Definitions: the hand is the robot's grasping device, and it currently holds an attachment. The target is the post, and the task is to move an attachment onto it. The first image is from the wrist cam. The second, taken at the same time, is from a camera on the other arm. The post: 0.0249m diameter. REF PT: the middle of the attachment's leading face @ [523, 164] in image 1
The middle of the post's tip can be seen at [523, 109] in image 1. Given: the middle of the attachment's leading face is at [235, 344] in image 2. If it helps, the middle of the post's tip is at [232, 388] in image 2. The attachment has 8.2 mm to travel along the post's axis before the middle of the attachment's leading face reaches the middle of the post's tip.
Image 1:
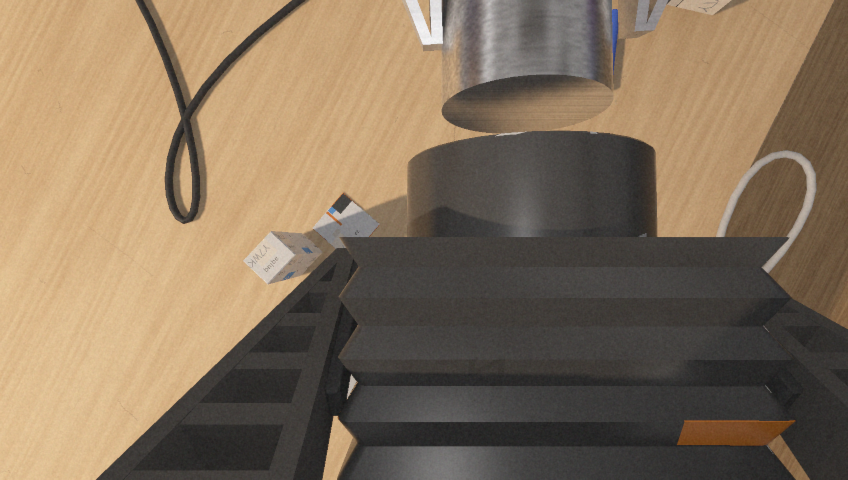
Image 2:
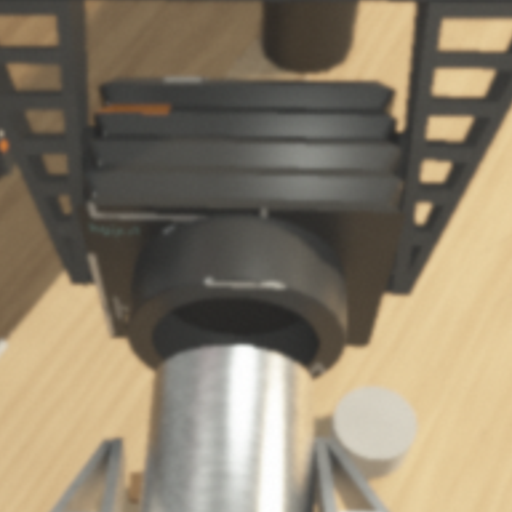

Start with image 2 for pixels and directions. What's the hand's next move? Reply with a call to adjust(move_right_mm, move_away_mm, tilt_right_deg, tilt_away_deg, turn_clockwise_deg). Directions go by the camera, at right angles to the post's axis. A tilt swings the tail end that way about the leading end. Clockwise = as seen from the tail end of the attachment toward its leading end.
adjust(0.0, -0.6, 0, 0, 0)
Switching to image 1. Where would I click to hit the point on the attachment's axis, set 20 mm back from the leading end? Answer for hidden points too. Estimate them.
[524, 296]
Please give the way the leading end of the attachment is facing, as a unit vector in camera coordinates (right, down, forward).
[0.00, -1.00, 0.04]
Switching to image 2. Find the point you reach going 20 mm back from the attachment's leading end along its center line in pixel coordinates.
[240, 244]
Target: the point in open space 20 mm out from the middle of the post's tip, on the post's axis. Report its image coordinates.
[238, 282]
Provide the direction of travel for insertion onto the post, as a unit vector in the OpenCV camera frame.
[-0.07, 0.88, -0.47]
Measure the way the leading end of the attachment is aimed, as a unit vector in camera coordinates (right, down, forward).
[-0.07, 0.88, -0.47]
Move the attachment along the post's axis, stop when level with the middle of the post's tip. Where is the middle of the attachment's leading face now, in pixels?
[232, 389]
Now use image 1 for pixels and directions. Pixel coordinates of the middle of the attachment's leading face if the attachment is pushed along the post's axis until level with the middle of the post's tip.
[522, 111]
